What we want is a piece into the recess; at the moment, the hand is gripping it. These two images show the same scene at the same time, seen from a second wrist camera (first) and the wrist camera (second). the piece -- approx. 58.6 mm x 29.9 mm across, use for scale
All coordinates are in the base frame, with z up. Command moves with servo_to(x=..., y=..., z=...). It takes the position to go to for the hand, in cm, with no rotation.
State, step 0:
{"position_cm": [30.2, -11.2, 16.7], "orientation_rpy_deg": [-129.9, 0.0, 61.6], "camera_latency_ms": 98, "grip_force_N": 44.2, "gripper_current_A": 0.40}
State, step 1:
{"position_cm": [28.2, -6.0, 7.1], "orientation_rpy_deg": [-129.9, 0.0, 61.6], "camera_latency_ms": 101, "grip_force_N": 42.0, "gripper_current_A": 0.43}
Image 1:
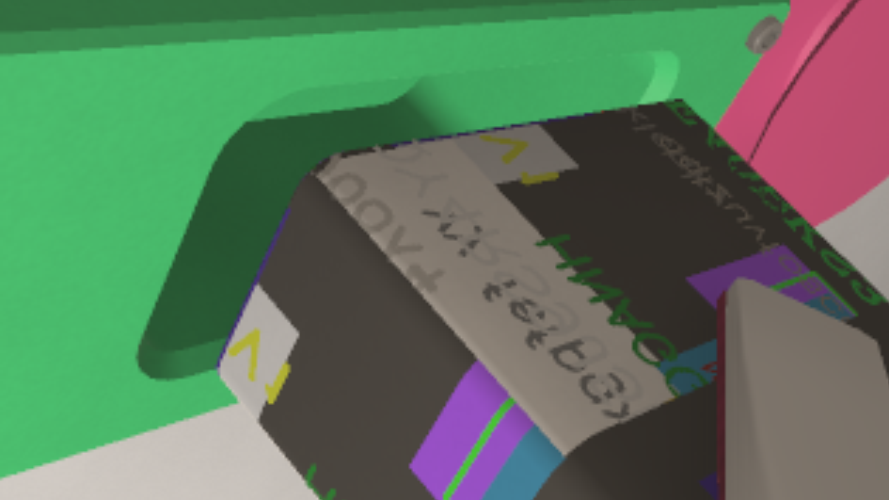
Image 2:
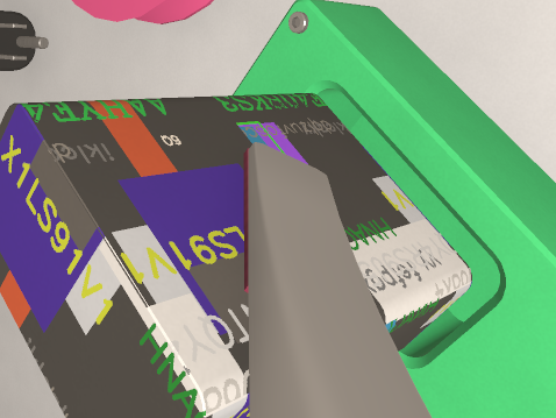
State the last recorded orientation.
[-129.9, 0.0, 61.6]

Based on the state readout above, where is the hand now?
[28.2, -6.0, 7.1]

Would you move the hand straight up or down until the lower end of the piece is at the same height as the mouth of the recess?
servo_to(x=28.2, y=-6.0, z=6.7)
